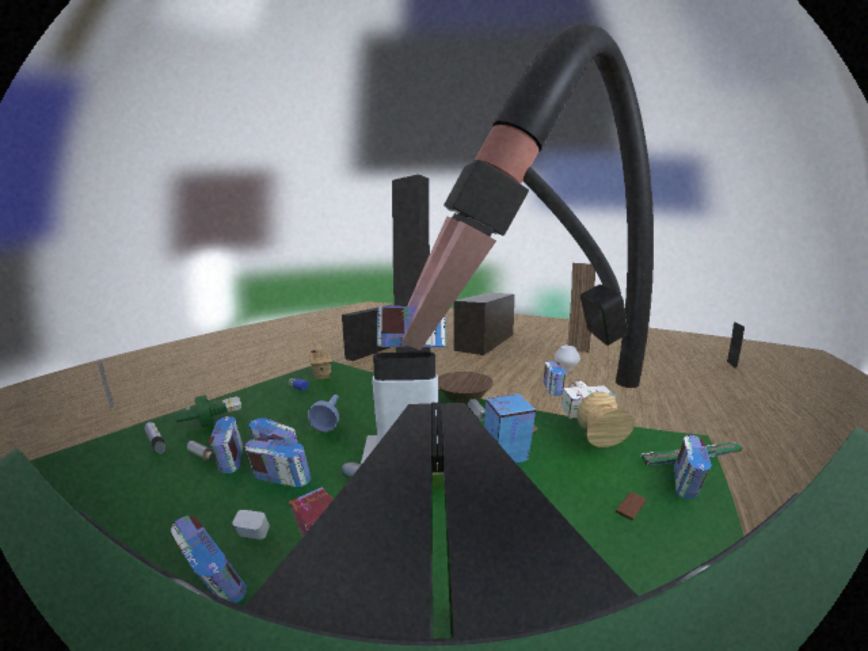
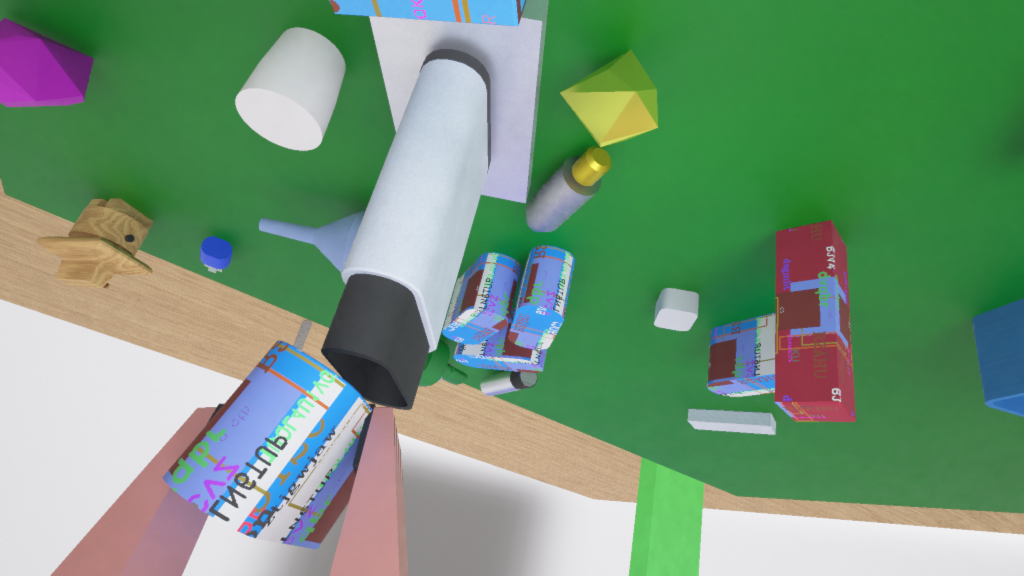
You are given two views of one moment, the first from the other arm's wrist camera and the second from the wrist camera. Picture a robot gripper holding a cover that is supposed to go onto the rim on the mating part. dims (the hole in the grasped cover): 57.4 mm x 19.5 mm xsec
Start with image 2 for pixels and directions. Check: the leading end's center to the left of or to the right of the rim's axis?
Left

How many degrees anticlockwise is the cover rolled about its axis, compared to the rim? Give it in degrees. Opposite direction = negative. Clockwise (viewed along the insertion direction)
2

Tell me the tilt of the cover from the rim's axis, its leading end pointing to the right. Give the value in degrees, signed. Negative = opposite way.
18

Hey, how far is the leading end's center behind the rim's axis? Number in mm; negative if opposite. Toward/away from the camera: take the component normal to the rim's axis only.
-5.2

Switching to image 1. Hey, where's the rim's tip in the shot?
(403, 355)

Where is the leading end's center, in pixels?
(411, 346)

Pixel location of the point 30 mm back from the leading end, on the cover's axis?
(411, 313)

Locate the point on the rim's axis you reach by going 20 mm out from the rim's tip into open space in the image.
(403, 333)

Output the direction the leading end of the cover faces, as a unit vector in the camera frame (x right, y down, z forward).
[0.01, 0.99, -0.11]

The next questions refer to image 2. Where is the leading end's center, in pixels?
(342, 395)

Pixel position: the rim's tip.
(371, 383)

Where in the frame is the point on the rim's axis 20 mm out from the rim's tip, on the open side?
(348, 454)

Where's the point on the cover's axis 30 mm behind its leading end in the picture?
(265, 498)

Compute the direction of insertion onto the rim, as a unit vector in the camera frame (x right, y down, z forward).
[0.21, -0.88, 0.43]

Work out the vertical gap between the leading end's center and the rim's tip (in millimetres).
6.4 mm

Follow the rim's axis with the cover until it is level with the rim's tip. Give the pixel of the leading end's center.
(350, 372)

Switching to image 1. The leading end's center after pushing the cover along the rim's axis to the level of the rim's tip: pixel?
(411, 353)
